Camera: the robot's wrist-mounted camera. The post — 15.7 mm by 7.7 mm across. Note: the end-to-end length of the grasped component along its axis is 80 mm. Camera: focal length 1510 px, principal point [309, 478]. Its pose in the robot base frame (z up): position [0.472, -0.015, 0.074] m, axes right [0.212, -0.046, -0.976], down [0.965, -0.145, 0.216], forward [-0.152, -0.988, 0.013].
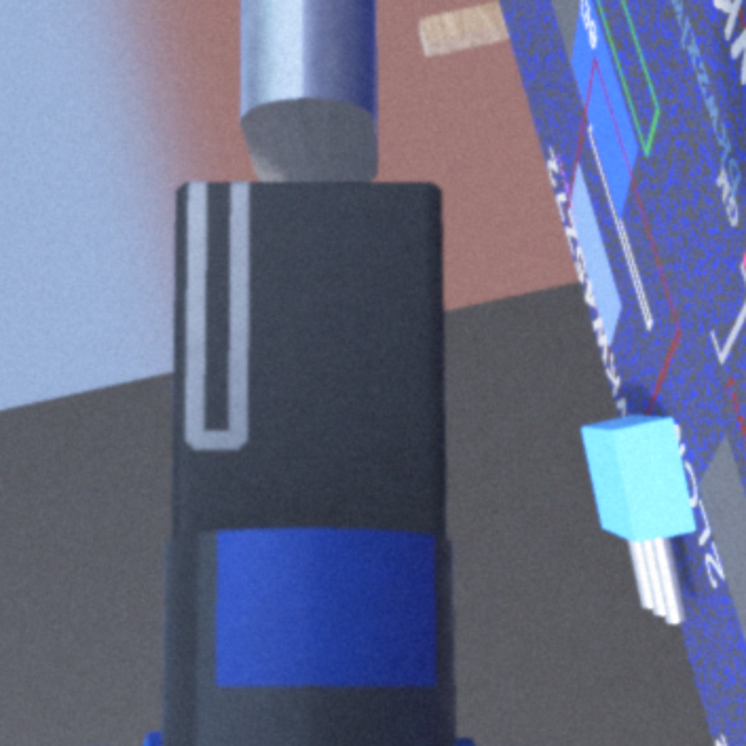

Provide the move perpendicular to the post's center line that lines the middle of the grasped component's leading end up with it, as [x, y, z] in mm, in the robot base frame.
[0.0, -3.6, 0.0]
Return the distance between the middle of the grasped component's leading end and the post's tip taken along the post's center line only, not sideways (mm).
7.0
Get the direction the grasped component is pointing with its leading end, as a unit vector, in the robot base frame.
[-0.98, 0.00, -0.21]
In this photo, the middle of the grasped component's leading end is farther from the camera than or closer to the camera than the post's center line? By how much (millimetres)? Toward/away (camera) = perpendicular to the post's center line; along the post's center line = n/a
3.6 mm closer
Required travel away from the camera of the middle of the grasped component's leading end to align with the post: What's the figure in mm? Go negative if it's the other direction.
3.6
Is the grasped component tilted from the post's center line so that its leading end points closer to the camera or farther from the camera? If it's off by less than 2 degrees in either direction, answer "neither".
neither
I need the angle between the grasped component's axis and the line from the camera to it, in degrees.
73
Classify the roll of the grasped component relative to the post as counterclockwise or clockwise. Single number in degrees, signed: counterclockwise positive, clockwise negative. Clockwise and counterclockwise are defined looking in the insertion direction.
-4
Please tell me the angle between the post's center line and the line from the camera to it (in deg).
69
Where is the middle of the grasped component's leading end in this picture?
[309, 243]
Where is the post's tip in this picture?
[312, 148]
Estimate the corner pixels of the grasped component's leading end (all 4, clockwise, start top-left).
[173, 179], [444, 179], [414, 293], [203, 293]
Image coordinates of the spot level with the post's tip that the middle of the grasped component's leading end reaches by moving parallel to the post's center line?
[309, 126]
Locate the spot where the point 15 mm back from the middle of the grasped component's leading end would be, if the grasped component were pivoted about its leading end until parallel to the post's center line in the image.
[309, 505]
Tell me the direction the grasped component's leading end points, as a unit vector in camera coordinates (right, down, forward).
[0.00, -0.99, 0.15]
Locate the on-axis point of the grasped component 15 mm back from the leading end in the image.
[309, 505]
